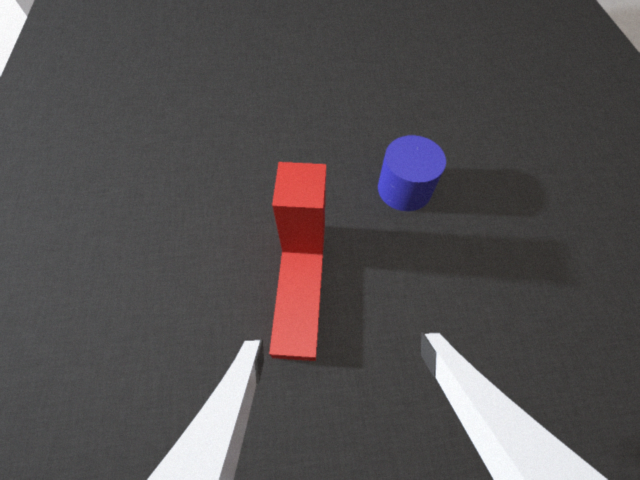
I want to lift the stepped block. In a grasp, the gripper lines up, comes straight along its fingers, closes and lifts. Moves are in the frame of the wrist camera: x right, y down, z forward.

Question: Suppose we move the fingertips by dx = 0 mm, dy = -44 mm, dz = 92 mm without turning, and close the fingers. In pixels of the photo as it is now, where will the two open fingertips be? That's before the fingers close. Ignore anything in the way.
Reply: [285, 240] and [382, 236]

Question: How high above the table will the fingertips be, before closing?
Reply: 20 mm

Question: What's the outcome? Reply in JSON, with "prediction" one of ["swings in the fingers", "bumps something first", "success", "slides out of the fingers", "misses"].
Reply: {"prediction": "bumps something first"}

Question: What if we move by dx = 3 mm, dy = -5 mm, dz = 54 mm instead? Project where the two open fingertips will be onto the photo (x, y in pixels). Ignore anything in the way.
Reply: [283, 311] and [398, 306]

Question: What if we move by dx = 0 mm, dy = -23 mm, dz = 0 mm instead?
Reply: [263, 292] and [420, 286]
